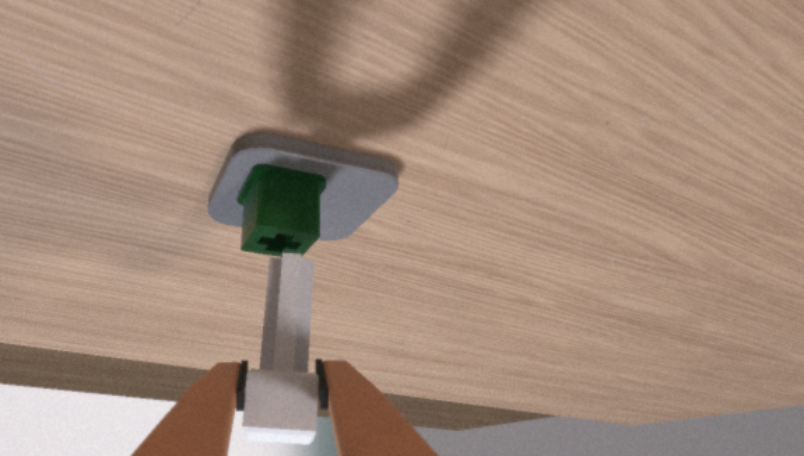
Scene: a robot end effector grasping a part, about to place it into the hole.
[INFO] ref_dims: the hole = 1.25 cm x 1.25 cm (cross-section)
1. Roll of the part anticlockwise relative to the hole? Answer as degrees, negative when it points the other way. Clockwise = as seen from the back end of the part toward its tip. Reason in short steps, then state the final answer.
Across its tip, its midline runs from (269, 261) to (313, 263)
Matched to the hole, that would run from (270, 258) to (312, 266)
So it's rolled about 18° anticlockwise
Final answer: +18
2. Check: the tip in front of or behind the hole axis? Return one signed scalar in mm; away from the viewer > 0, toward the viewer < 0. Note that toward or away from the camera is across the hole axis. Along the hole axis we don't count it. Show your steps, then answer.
Tip at (291, 262), hole at (279, 243)
Gap along the axis ≈ 8.1 mm
Pushed straight in, it lands at (292, 236)
Its miss has a component of 7.3 px toward the viewer
Scale that way ≈ 1.46 px/mm
Offset = 7.3 / 1.46 = 5.0 mm
Final answer: -5.0
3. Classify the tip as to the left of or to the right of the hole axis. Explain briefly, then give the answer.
Tip at (291, 262), hole at (279, 243)
Gap along the axis ≈ 8.1 mm
Pushed straight in, it lands at (292, 236)
Its miss has a component of 12.6 px to the right
Scale that way ≈ 3.47 px/mm
Offset = 12.6 / 3.47 = 3.6 mm
Final answer: Right
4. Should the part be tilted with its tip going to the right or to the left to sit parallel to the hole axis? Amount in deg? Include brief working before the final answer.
Tip at (291, 262)
30 mm back along its center line: (283, 370)
If it were straight, that would be at (289, 370)
The difference has a component of 5.7 px to the left
At about 3.9 px/mm, that's 5.7 / 3.9 = 1.5 mm
Its back end leans asin(1.5 / 30) = 3° that way, so its tip points to the right
Final answer: Left, 3°
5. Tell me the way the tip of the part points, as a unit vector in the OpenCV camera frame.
[0.06, -0.89, 0.45]
